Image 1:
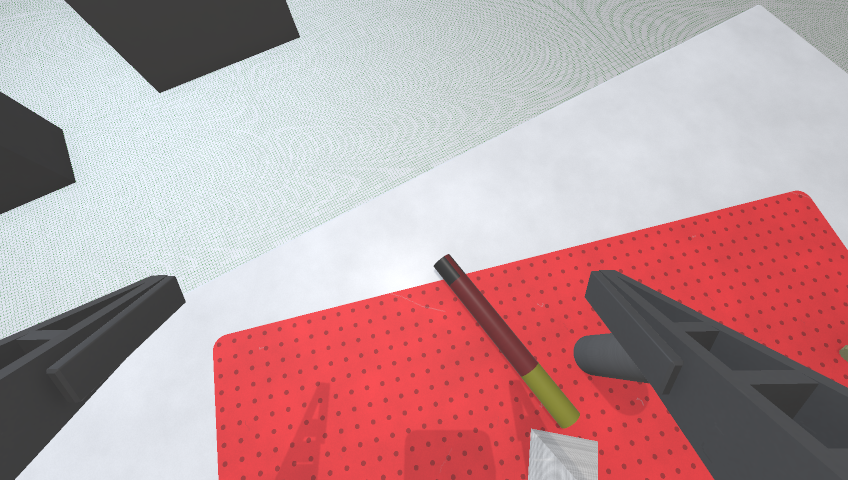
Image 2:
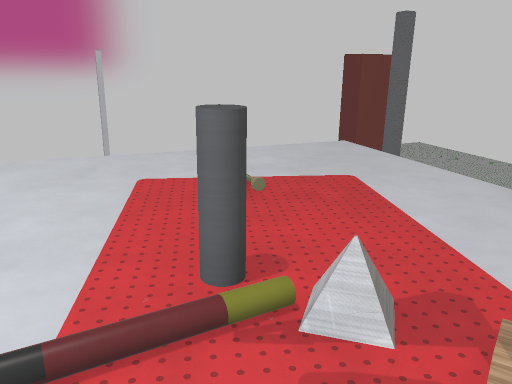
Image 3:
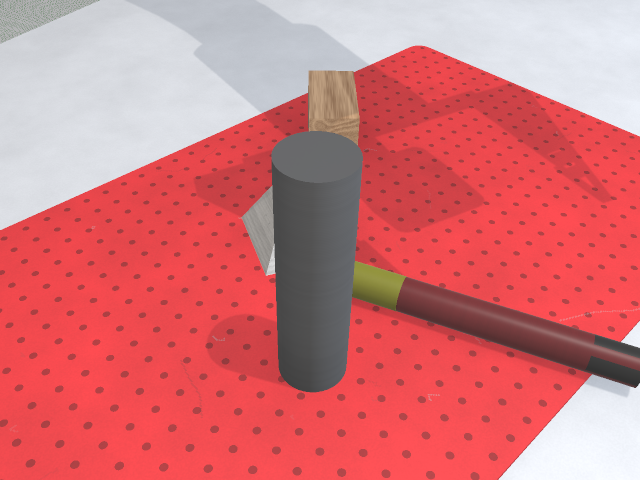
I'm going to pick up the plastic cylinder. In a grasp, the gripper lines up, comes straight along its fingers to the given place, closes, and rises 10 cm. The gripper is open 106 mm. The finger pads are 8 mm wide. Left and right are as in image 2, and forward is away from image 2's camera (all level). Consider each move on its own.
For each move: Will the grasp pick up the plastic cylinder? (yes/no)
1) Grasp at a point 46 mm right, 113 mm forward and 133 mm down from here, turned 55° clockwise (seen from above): no
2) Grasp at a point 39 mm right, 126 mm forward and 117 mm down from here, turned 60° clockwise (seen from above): yes
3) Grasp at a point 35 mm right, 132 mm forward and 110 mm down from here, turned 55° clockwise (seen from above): yes
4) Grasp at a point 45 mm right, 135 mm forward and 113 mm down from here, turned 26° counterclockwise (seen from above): no
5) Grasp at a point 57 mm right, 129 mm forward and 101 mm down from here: no
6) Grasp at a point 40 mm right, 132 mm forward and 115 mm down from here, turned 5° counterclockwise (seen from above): yes
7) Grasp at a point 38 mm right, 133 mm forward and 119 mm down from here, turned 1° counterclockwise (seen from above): yes
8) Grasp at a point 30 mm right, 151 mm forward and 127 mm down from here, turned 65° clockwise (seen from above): yes
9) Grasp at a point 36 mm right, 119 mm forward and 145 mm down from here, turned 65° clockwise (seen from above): no
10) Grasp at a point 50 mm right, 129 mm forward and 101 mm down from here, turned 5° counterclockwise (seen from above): no
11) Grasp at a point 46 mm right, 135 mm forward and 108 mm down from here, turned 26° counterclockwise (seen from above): no
